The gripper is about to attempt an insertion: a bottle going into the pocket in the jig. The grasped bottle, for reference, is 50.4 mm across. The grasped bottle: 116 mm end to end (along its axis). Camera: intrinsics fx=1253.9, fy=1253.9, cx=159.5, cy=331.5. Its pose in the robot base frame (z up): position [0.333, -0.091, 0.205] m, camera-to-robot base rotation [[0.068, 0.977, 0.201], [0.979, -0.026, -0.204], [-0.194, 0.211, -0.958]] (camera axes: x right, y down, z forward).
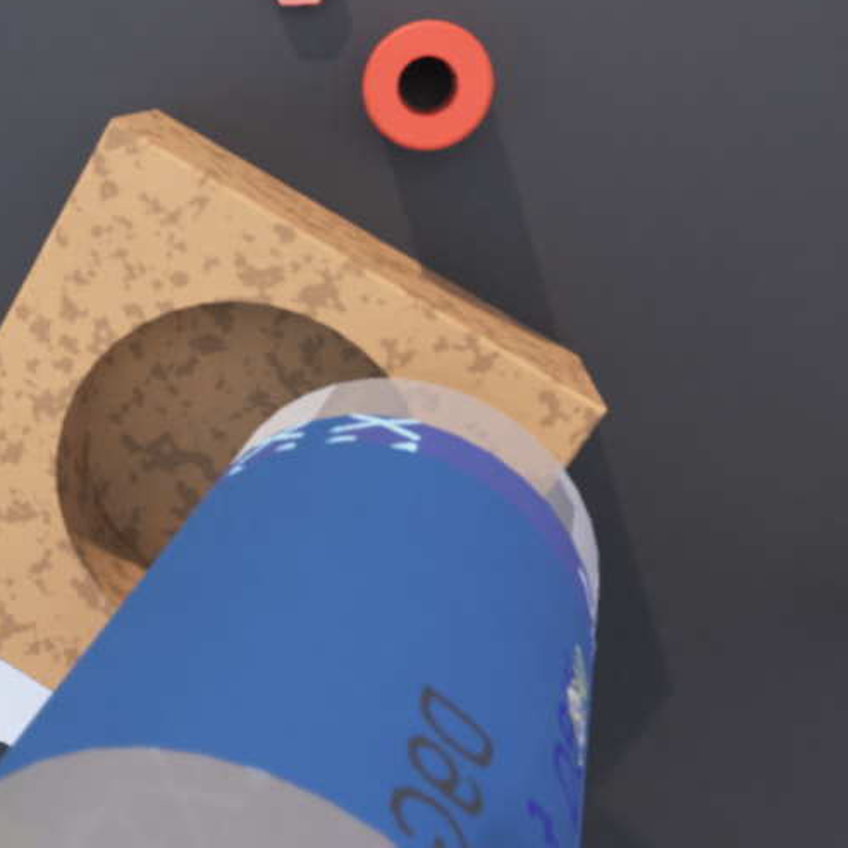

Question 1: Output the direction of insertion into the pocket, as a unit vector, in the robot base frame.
[0.00, 0.00, -1.00]
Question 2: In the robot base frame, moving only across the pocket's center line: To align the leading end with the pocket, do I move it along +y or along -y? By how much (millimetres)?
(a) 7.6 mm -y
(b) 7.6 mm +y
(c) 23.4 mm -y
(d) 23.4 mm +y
c
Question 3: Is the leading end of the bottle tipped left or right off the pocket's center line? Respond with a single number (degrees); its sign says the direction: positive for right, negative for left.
+8.1
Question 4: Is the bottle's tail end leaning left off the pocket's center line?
yes
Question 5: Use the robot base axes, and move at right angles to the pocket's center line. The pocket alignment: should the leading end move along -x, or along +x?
-x
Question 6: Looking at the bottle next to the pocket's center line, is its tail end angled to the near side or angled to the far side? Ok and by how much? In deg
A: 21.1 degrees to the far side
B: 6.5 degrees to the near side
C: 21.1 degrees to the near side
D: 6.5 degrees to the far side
D
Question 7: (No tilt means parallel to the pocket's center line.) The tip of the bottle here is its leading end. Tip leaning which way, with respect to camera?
Toward the camera.
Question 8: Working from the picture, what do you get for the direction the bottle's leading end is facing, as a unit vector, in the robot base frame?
[-0.08, 0.16, -0.98]
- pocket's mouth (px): x=236, y=485
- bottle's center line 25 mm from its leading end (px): x=363, y=645
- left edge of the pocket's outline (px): x=57, y=444
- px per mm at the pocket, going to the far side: 6.5
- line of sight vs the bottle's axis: 28.3 degrees
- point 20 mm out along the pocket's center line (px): x=216, y=536
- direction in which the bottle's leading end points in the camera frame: [0.35, -0.29, 0.89]
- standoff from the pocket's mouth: 10.5 mm
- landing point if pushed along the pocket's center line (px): x=401, y=523
